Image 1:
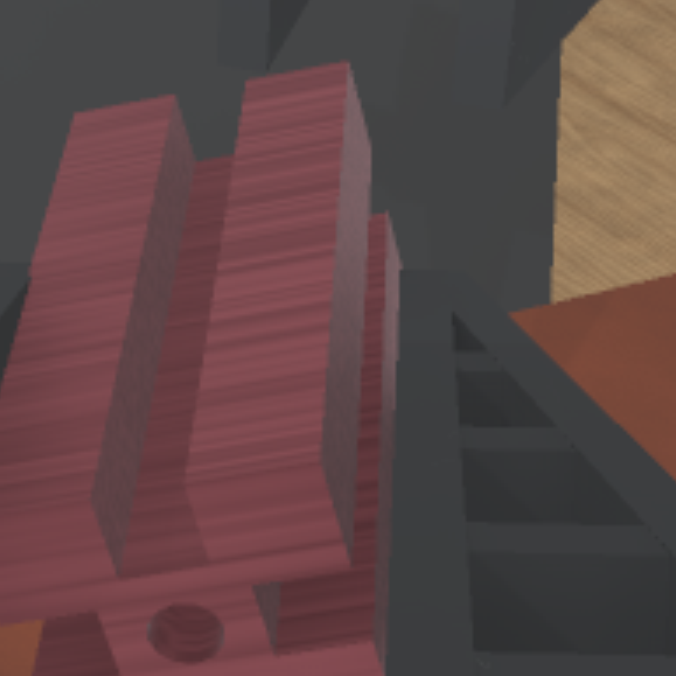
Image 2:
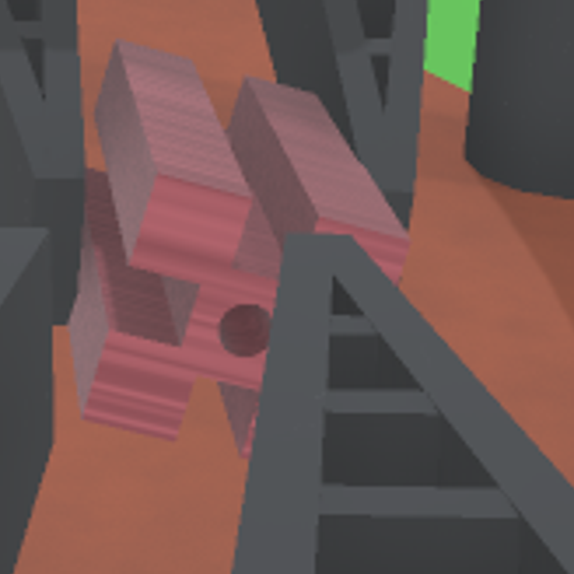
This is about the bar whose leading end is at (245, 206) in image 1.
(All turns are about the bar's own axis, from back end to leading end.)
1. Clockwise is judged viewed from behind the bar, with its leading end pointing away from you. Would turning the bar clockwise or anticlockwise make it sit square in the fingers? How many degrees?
Clockwise, 13 deg
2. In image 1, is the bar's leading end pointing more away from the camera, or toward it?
Away
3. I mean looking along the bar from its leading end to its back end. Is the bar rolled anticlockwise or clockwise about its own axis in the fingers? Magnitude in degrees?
Clockwise, 13 deg
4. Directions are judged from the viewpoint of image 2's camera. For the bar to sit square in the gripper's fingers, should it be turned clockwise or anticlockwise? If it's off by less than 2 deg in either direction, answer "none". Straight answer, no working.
Anticlockwise
